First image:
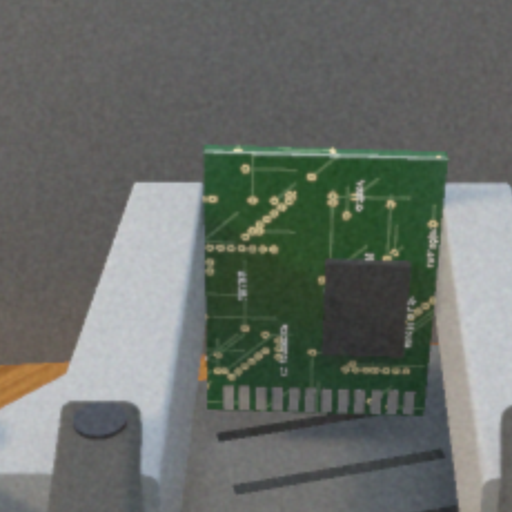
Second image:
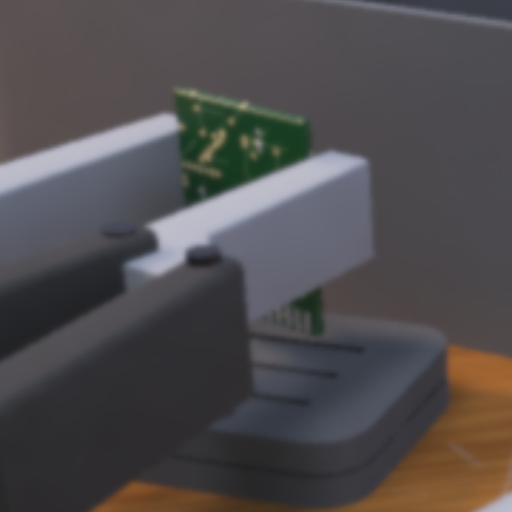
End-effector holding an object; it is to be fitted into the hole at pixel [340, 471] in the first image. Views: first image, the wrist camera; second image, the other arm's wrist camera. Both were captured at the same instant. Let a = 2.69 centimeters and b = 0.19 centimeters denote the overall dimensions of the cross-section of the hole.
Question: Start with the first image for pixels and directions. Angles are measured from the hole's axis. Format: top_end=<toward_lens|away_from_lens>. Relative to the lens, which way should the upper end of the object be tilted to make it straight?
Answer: top_end=away_from_lens
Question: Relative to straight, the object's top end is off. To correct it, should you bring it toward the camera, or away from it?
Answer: away
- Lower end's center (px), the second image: [258, 315]
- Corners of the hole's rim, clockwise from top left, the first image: [232, 484], [441, 448], [446, 458], [235, 495]
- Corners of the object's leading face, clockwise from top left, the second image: [194, 298], [201, 294], [324, 333], [317, 337]
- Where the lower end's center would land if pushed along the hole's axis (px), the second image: [261, 353]
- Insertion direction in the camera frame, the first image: [0.01, 0.86, 0.51]
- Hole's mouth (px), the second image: [261, 365]
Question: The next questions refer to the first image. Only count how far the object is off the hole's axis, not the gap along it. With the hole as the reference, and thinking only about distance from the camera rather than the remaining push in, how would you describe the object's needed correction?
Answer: Closer to the camera
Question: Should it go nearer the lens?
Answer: Yes
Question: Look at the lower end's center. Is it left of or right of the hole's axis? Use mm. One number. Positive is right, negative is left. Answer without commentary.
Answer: -3.2
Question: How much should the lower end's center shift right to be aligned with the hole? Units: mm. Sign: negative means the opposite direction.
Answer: 3.2
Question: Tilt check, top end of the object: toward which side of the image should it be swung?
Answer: Left
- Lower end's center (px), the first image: [315, 409]
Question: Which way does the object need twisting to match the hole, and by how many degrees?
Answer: Counterclockwise, 15°
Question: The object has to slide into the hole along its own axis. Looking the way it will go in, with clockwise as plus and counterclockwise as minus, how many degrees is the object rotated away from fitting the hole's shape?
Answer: +15°
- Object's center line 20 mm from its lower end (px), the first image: [320, 276]
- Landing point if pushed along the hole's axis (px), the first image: [315, 453]
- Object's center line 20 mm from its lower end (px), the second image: [248, 202]
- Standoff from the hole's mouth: 6.9 mm
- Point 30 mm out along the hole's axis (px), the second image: [247, 192]
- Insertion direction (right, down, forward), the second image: [-0.02, 0.92, 0.39]
